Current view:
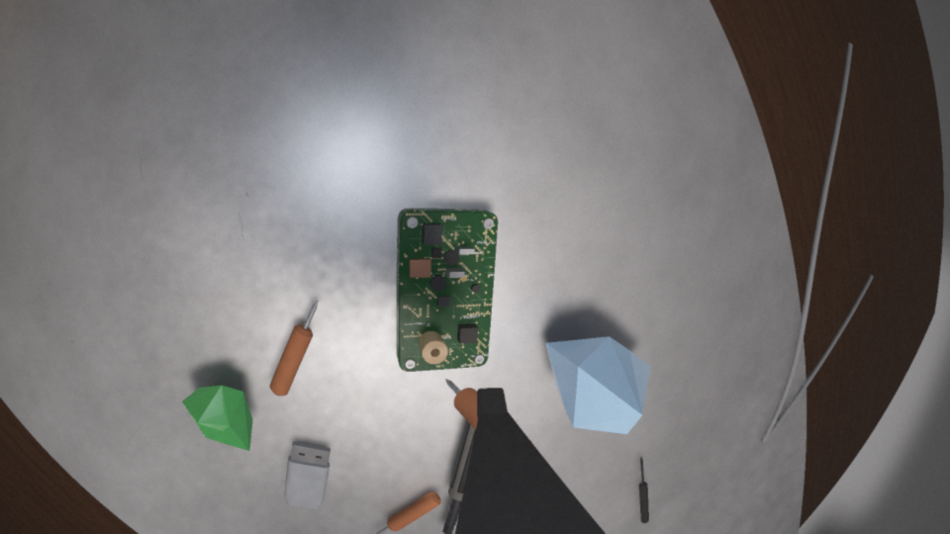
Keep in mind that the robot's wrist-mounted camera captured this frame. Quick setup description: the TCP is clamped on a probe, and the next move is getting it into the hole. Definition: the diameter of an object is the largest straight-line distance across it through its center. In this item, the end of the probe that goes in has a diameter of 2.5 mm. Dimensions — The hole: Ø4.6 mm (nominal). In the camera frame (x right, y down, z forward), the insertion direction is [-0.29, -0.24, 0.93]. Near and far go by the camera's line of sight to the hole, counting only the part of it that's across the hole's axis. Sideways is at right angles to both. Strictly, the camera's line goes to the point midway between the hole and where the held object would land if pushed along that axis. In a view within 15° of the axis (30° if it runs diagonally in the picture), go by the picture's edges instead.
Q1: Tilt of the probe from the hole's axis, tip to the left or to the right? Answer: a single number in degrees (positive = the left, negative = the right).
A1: 11
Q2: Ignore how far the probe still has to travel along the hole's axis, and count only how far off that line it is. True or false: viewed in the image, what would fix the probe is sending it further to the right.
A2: True
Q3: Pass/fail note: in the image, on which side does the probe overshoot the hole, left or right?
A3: Left
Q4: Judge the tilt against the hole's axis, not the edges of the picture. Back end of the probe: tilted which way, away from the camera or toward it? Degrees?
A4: Away from the camera, 5°
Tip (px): (445, 378)
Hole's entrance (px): (435, 352)
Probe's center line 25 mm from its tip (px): (474, 408)
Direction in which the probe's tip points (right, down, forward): [-0.49, -0.24, 0.84]
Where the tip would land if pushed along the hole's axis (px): (433, 353)
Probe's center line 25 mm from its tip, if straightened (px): (461, 410)
